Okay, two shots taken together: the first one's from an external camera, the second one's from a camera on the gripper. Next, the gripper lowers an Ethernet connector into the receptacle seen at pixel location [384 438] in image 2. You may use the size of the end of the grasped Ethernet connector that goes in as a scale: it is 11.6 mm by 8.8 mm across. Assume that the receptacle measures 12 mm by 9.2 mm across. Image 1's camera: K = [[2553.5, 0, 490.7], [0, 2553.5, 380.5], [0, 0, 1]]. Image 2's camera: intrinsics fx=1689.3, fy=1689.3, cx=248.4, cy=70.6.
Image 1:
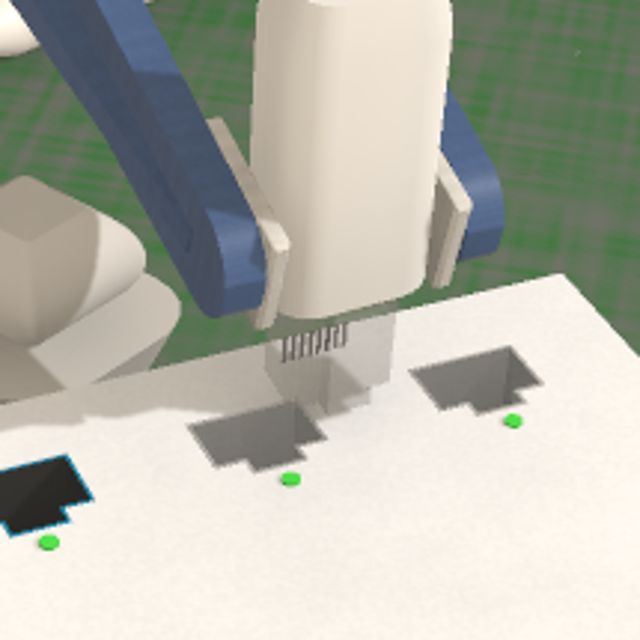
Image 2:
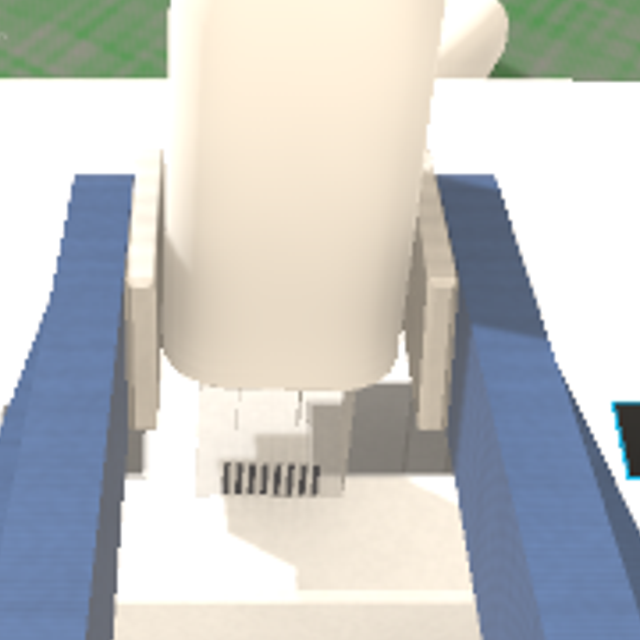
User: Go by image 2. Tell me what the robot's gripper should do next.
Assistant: Swing the Ethernet connector's upper end 6° toward the viewer, pivoting on its tip. Move the Ethernet connector 9.3 mm to the right and 4.9 mm away from the viewer. Then slide it straight in.
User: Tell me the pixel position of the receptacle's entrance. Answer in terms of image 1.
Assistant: [257, 432]
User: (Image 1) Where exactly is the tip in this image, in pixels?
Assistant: [326, 377]
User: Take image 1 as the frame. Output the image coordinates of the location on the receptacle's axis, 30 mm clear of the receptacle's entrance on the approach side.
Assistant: [266, 190]
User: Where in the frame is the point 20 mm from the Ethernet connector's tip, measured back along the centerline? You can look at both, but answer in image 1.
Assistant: [337, 233]
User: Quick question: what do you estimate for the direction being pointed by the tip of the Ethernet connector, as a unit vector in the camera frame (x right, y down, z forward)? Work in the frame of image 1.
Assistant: [-0.10, 0.72, 0.68]
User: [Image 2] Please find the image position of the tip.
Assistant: [268, 466]
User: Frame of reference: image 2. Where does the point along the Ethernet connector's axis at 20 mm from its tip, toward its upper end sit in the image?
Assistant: [283, 280]
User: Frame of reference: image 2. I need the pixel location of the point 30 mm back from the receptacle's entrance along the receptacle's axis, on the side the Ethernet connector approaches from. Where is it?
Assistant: [411, 182]
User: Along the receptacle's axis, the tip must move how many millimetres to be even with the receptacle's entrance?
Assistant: 1.7 mm
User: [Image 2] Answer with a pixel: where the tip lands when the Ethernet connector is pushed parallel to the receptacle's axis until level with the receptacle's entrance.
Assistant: [268, 479]
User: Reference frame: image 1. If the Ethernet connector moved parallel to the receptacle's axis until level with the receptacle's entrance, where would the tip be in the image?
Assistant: [325, 390]
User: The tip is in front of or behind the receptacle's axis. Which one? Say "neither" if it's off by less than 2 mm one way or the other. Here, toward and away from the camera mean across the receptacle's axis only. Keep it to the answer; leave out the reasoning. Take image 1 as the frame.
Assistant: Behind
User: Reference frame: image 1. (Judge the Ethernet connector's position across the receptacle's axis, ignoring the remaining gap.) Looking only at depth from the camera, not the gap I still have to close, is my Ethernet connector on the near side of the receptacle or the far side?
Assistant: It's on the far side.
